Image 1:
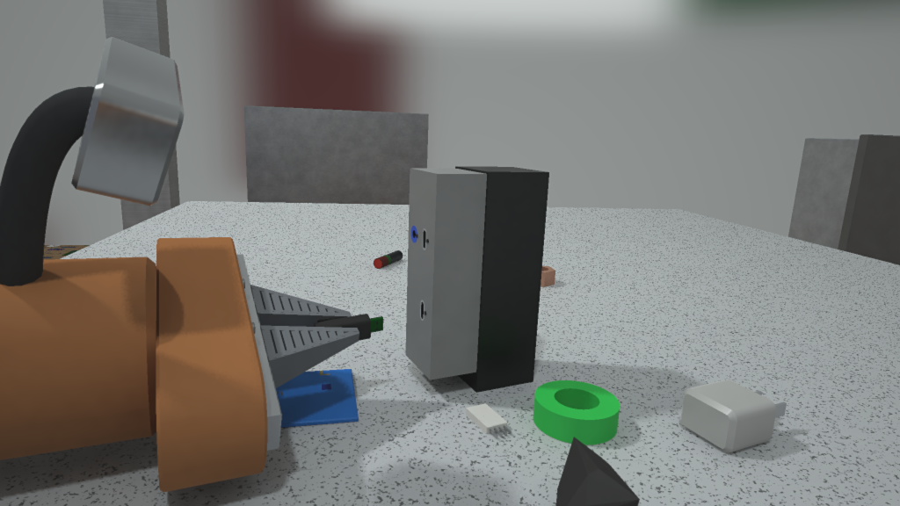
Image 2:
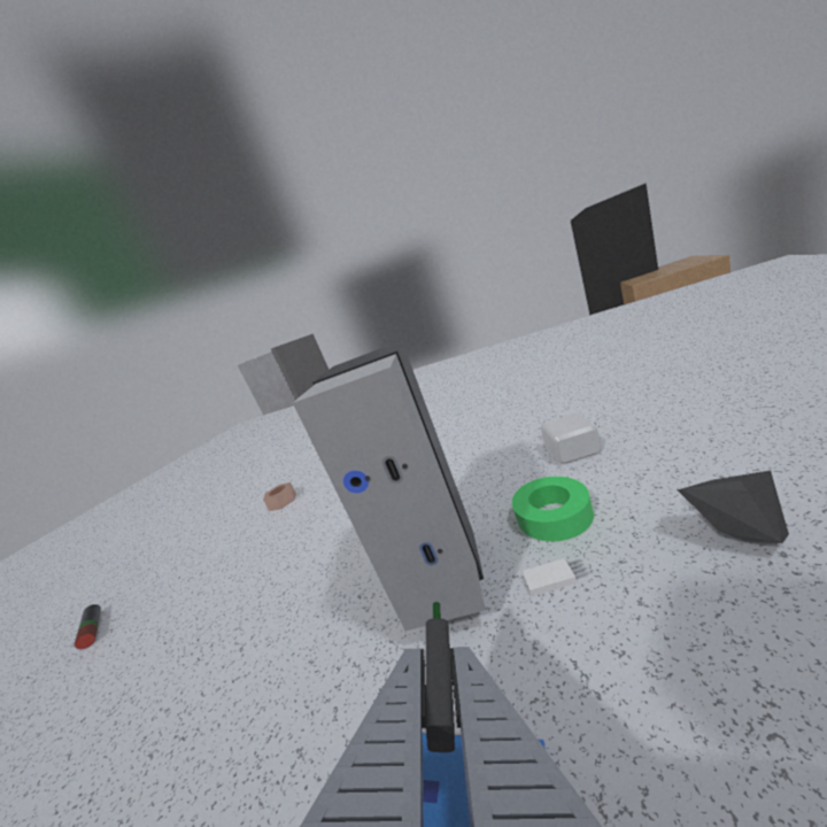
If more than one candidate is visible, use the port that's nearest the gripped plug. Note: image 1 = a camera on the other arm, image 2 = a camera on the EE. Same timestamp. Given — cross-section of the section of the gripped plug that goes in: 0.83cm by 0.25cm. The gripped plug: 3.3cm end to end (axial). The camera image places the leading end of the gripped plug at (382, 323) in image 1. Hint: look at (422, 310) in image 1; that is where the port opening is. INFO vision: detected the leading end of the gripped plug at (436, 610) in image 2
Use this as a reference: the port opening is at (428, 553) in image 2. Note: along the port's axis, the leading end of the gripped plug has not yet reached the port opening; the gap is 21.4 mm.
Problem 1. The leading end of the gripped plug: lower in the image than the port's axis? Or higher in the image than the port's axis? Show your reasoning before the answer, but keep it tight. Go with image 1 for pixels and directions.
Tip at (382, 323), port at (422, 310)
Gap along the axis ≈ 21.4 mm
Pushed straight in, it lands at (422, 318)
Its miss has a component of 8.2 px toward the bottom of the picture
Scale that way ≈ 1.96 px/mm
Offset = 8.2 / 1.96 = 4.2 mm
Answer: lower
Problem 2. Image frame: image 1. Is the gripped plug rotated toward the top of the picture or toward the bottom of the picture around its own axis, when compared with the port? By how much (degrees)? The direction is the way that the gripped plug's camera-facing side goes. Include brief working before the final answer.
Across its tip, its midline runs from (382, 329) to (382, 316)
Matched to the port, that would run from (383, 331) to (382, 315)
So it's rolled about 17° toward the bottom of the picture
Answer: 17° down
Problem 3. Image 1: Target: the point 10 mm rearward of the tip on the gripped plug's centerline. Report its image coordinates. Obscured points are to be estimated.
(363, 327)
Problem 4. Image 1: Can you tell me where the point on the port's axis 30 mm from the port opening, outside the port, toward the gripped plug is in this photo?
(365, 316)
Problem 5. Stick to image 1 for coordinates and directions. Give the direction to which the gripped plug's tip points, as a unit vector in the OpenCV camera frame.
[0.92, -0.13, 0.37]
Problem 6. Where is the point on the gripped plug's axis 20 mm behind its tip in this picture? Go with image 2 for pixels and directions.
(438, 678)
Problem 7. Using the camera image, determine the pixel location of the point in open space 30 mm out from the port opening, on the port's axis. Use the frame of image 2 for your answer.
(431, 625)
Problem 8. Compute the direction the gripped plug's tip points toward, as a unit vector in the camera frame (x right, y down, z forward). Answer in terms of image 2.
[0.03, -0.40, 0.91]
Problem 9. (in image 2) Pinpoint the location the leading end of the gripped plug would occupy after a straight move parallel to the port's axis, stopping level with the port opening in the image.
(434, 562)
